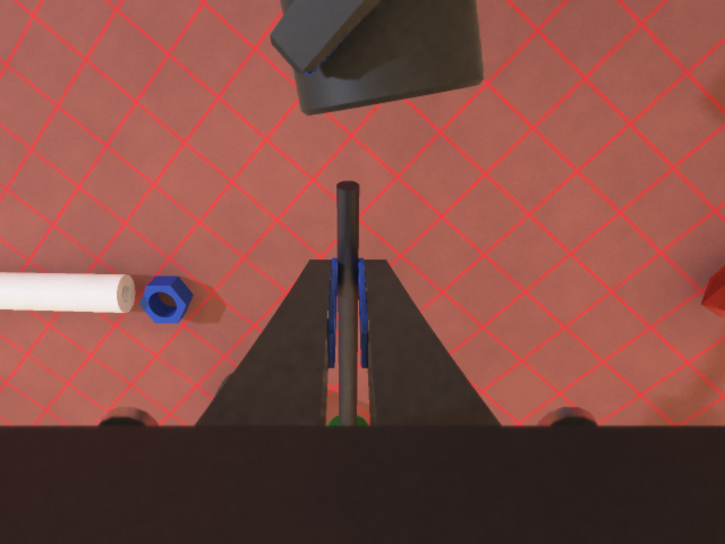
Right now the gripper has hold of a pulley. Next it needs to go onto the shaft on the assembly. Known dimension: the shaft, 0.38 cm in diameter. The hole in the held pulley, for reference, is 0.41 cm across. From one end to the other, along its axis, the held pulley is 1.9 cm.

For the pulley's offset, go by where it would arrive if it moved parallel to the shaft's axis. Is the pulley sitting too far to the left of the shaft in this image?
No
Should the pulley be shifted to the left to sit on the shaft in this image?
Yes
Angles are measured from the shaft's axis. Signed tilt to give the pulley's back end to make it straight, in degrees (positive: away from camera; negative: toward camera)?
-18°
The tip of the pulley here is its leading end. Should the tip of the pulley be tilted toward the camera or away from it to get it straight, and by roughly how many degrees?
Away from the camera, 18°
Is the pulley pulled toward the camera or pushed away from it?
pulled
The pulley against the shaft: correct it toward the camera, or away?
away
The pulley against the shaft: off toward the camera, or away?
toward the camera
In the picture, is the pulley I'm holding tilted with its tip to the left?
No
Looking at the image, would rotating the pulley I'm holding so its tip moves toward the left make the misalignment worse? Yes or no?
No
